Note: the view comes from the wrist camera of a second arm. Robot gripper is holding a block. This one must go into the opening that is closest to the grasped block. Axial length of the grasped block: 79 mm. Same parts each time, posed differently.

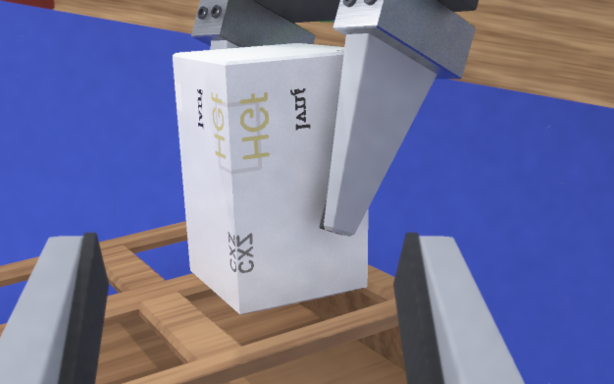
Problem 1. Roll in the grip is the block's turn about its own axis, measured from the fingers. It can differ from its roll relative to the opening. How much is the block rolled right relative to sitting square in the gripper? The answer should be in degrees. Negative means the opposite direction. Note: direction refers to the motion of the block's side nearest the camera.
-16
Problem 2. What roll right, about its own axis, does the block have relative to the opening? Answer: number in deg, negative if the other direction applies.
-1
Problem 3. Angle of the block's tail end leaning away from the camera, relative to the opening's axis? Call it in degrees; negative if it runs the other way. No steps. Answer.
0
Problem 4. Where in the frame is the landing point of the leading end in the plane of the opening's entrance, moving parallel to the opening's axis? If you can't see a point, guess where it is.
[276, 290]
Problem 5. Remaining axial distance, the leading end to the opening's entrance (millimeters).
4.0 mm

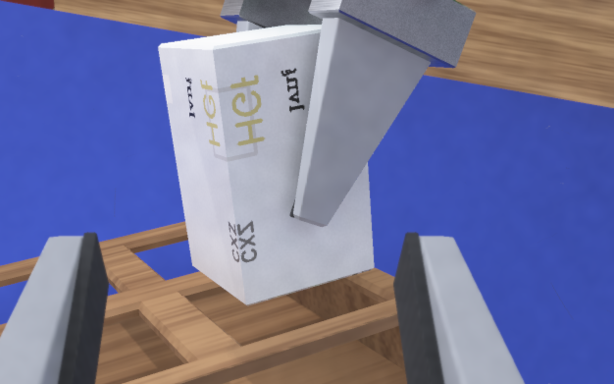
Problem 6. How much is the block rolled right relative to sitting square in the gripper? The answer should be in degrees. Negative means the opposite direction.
0
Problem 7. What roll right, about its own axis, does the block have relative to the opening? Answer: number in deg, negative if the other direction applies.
0
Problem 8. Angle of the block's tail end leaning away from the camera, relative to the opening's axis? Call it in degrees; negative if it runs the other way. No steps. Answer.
0
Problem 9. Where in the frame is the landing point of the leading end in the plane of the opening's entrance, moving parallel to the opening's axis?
[282, 293]
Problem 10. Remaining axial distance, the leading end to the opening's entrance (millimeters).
9.6 mm
